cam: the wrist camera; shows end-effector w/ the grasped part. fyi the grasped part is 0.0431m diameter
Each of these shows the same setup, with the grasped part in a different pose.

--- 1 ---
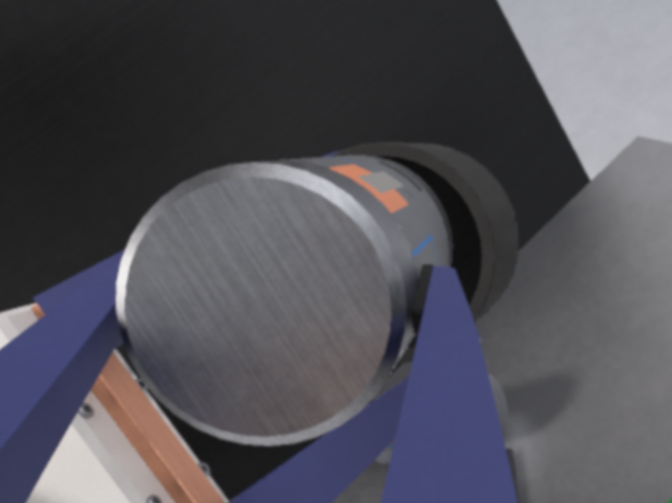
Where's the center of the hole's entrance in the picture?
[385, 254]

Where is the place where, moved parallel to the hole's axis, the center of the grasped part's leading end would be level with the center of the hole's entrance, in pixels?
[380, 240]

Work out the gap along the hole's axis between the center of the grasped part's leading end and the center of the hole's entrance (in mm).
14.0 mm

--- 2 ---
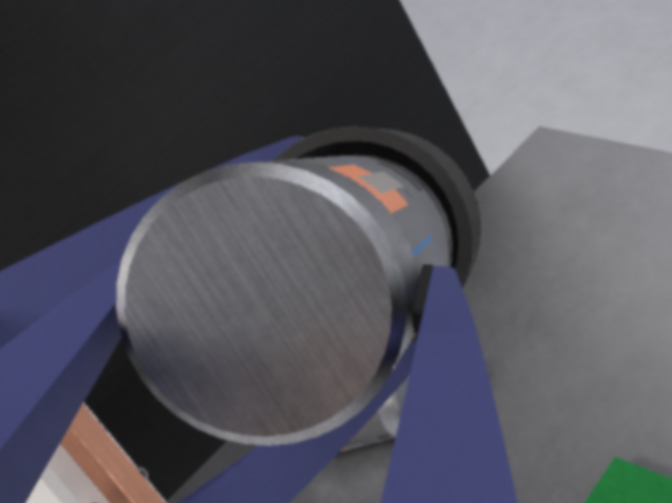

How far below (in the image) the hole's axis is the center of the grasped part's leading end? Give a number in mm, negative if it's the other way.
0.0

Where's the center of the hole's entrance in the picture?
[357, 242]

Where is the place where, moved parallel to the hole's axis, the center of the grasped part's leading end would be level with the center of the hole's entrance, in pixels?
[367, 242]

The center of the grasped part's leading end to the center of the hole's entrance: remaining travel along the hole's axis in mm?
Unclear when looking along the axis: roughly 0 to 21 mm. A look from the side would settle it.

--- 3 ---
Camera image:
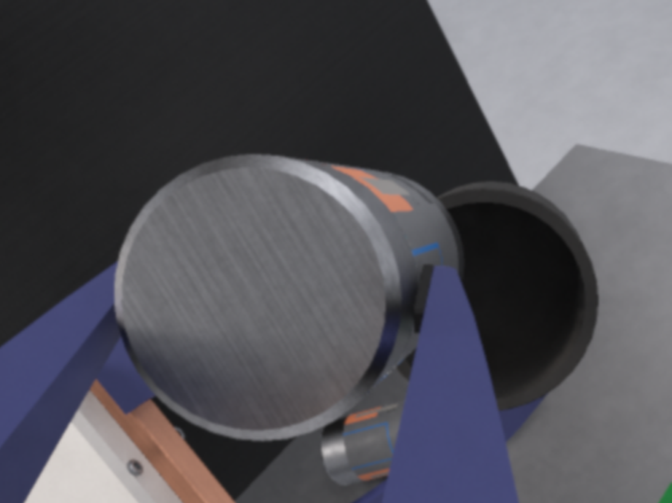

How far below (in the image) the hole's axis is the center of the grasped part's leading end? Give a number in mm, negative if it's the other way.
-11.1

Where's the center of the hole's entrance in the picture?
[485, 302]

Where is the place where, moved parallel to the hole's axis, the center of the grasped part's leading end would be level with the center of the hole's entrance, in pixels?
[379, 258]

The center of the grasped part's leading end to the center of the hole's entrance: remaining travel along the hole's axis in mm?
Unclear when looking along the axis: roughly 0 to 21 mm. A look from the side would settle it.
